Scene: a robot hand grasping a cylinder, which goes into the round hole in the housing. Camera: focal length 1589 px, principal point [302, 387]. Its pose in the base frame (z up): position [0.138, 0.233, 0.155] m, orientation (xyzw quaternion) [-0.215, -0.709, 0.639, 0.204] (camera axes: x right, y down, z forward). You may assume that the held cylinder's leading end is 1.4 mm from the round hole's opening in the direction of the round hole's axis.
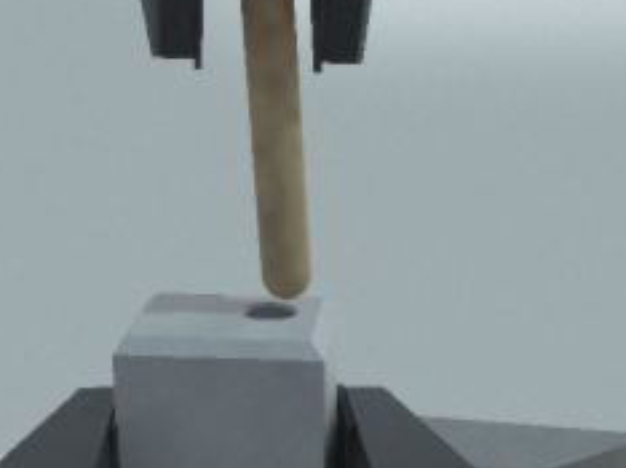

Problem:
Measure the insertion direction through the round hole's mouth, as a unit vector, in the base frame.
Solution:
[-0.15, -0.19, -0.97]
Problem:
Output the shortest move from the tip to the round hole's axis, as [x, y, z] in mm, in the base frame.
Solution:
[2.0, -0.8, -0.2]
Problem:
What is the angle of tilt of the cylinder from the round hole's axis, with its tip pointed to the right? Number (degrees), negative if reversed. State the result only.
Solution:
4
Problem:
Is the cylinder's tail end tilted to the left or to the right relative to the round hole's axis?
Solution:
left
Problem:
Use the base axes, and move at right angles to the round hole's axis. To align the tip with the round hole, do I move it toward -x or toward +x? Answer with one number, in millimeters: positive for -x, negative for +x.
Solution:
-2.0
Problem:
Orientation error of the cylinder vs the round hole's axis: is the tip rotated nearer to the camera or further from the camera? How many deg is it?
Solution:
0 deg
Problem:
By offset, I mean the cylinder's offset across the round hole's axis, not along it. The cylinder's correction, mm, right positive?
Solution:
-2.1 mm
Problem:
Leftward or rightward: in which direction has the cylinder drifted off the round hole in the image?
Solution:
Rightward
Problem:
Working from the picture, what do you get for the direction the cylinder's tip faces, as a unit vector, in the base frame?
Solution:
[-0.20, -0.15, -0.97]
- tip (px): [288, 298]
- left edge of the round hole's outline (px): [243, 311]
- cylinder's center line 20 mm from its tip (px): [275, 118]
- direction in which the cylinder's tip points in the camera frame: [0.06, 0.94, 0.34]
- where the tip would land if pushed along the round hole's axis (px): [288, 309]
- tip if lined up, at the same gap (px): [269, 299]
